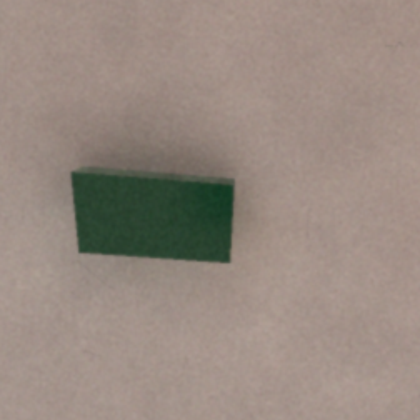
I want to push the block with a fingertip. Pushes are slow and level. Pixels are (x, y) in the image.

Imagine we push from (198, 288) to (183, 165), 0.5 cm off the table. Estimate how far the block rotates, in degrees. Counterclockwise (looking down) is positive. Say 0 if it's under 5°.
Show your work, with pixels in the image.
In the image, it goes mostly up.
The center of mass is at (157, 215).
The push's line passes right of the center of mass.
Pushing up, right of the center of mass, turns it counterclockwise.
Answer: 59
